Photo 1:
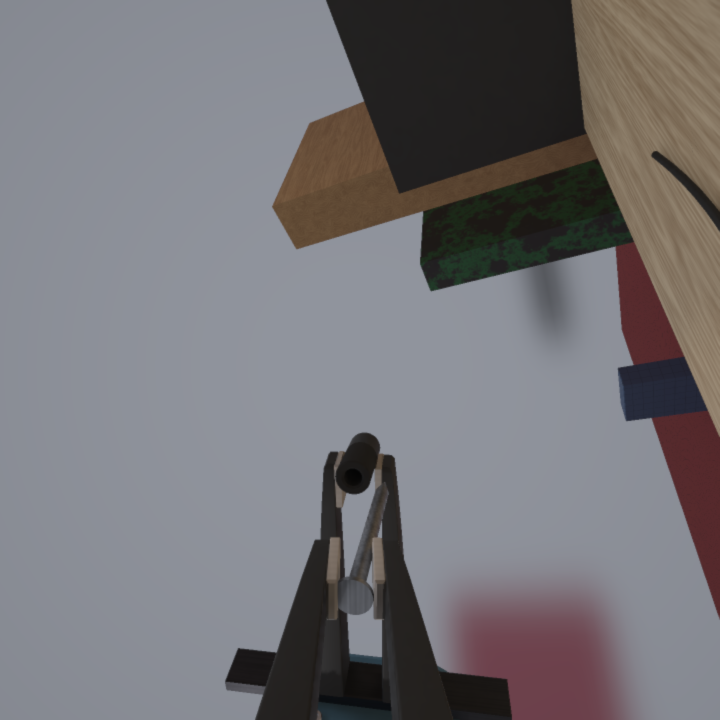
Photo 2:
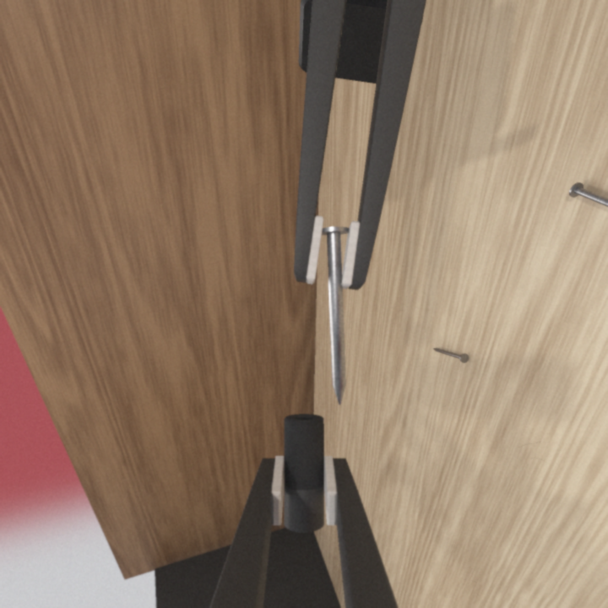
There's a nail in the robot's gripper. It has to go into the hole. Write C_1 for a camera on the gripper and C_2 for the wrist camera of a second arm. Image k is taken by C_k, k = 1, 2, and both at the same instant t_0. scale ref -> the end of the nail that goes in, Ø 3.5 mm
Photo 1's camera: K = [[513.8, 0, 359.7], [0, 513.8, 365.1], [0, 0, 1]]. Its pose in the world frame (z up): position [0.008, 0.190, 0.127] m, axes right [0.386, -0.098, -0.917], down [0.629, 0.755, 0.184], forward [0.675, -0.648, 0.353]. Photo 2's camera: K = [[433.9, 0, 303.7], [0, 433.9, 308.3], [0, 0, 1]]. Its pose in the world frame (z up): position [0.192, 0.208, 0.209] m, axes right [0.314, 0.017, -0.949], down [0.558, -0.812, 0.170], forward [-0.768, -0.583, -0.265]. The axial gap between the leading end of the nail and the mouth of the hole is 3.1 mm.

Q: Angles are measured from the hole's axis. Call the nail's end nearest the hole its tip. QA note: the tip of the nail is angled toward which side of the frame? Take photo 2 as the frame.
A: Right
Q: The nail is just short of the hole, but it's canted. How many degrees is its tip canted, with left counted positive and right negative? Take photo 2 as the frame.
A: -2°
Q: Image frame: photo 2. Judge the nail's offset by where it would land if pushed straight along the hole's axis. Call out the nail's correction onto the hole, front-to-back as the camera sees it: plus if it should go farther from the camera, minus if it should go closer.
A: -0.9 mm
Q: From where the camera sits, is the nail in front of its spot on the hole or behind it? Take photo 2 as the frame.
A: behind
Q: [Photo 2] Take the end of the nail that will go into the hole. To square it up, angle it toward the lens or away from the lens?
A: Toward the lens
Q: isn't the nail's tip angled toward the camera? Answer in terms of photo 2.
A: no
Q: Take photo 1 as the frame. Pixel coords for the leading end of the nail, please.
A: (384, 482)
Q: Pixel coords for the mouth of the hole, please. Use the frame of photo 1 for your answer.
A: (352, 478)
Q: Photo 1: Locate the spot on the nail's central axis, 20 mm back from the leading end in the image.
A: (372, 524)
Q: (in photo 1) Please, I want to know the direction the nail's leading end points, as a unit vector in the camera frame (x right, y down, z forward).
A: [0.18, -0.27, 0.95]
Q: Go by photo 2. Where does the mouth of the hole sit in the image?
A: (304, 417)
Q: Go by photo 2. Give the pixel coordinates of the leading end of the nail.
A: (339, 404)
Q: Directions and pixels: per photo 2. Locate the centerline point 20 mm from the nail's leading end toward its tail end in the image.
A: (337, 326)
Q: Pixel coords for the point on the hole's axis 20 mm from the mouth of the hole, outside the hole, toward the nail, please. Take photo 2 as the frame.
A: (304, 337)
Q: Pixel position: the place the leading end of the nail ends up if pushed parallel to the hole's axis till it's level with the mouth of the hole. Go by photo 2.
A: (340, 416)
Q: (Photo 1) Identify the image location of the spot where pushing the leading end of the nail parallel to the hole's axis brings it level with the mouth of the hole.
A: (385, 478)
